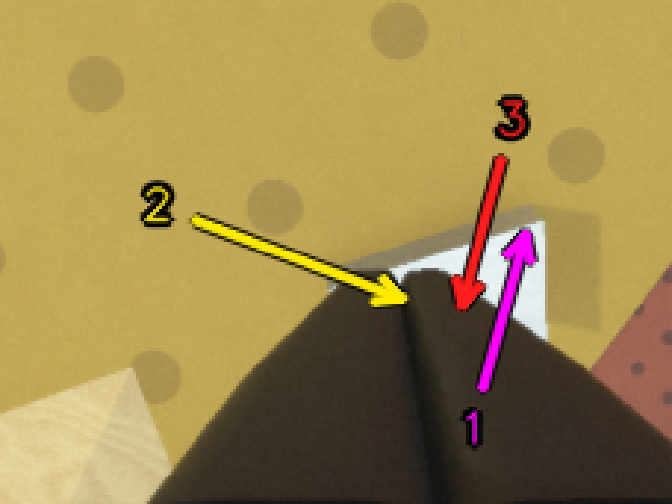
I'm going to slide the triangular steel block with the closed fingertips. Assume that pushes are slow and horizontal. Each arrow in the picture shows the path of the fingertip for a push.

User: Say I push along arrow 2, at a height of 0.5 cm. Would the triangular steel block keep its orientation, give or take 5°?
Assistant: No
